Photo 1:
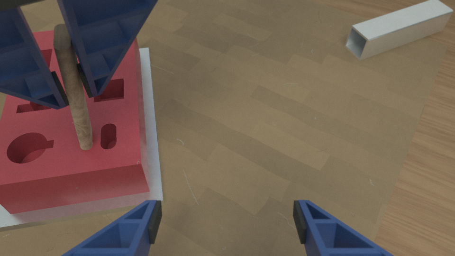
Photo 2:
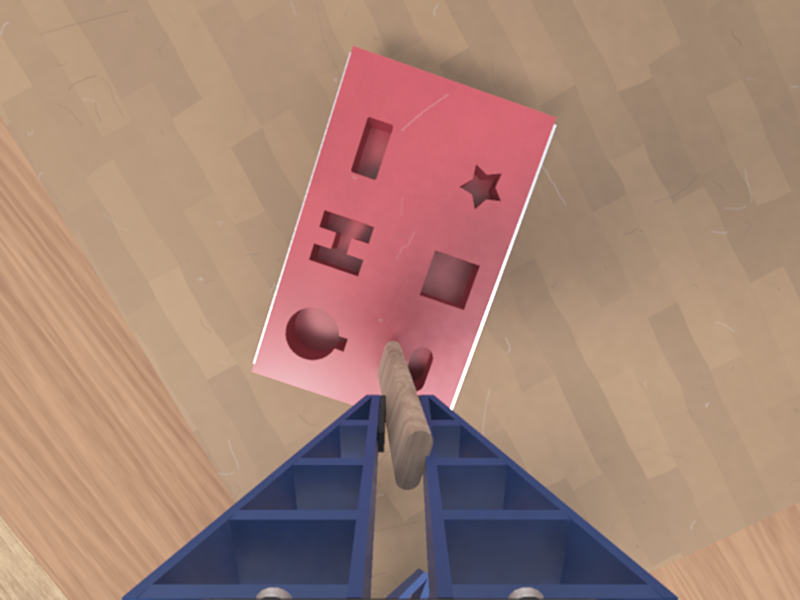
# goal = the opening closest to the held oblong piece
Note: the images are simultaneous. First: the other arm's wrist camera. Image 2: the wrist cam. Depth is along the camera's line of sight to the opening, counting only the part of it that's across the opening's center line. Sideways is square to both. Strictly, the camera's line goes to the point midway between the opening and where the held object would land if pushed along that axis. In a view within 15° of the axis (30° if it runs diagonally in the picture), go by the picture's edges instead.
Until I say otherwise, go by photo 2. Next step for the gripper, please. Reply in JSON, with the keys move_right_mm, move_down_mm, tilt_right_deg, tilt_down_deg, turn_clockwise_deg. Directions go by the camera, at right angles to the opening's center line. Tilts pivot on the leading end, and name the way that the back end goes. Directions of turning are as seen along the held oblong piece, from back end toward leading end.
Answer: {"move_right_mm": 10.3, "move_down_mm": 3.5, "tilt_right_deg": -7, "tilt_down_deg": -6, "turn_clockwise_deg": 3}
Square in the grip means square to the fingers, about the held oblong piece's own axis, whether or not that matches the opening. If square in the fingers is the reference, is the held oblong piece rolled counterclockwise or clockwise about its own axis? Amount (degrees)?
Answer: clockwise, 17°
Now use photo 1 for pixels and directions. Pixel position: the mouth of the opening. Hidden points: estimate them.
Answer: [108, 136]
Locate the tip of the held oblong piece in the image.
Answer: [86, 138]
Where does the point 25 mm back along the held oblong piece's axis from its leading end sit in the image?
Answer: [78, 106]
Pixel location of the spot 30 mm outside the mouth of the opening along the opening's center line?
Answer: [92, 95]
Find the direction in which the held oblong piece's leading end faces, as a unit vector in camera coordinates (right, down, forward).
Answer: [-0.17, 0.59, 0.79]
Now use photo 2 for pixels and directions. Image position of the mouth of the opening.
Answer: [418, 369]
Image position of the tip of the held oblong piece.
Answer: [389, 360]
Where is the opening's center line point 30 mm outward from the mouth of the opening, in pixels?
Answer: [420, 396]
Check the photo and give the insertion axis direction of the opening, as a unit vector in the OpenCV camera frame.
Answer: [0.01, -0.12, 0.99]
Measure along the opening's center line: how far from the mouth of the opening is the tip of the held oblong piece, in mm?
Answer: 0.9 mm
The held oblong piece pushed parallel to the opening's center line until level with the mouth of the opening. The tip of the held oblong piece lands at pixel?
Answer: [389, 360]
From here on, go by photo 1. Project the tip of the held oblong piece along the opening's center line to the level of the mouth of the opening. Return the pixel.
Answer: [86, 139]
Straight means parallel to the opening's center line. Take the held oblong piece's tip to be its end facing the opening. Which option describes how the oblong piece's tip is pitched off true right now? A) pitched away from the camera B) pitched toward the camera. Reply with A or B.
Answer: A
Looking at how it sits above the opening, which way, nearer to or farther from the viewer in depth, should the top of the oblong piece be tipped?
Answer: Away from the viewer
